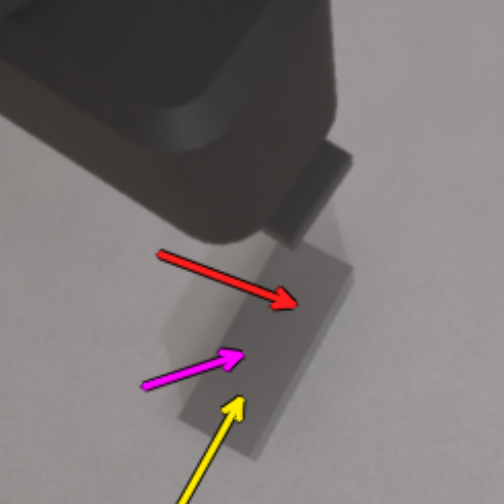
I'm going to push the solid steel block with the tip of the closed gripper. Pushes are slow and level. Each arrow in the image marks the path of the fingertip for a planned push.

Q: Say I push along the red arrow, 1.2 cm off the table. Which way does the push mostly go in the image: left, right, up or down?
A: right

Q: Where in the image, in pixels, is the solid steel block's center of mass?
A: (270, 347)

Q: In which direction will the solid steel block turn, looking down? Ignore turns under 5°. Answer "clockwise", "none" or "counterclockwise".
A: clockwise
